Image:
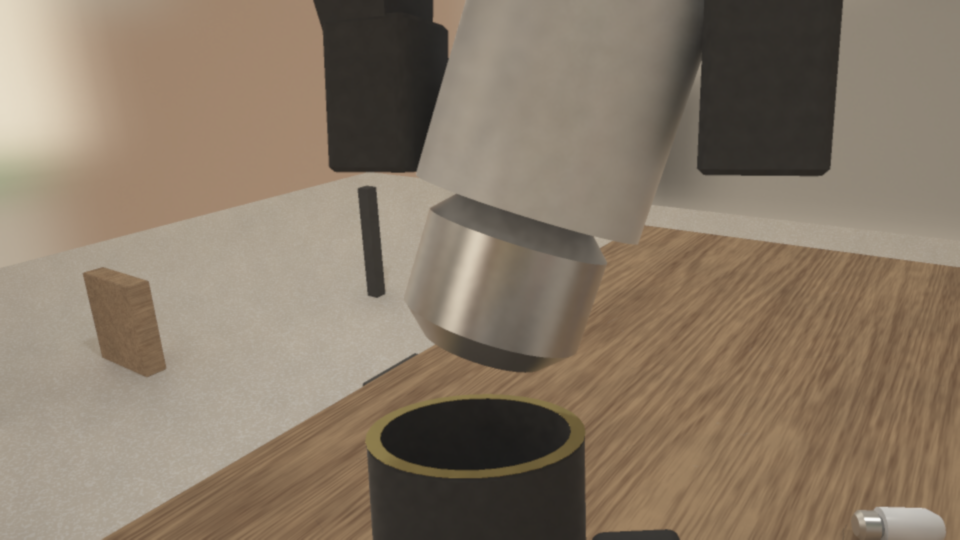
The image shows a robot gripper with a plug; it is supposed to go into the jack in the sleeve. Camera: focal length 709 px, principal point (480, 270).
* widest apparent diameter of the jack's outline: 191 px
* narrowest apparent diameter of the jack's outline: 72 px
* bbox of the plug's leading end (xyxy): [423, 323, 542, 372]
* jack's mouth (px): (475, 430)
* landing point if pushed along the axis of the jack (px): (486, 422)
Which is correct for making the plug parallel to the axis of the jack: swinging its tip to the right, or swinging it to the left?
right
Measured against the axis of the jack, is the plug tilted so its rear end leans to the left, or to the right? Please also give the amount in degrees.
right, 19 deg
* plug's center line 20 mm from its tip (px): (546, 145)
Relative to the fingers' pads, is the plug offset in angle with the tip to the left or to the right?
left
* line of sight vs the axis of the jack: 69 deg
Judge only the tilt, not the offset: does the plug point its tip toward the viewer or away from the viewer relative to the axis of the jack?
away
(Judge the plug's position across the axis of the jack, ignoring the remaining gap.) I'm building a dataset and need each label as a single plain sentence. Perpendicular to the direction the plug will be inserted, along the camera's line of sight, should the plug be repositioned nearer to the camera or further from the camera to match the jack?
It should be repositioned nearer to the camera.
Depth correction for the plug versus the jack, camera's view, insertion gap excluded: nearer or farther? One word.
nearer
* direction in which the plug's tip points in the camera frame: [-0.29, 0.94, 0.17]
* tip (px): (483, 346)
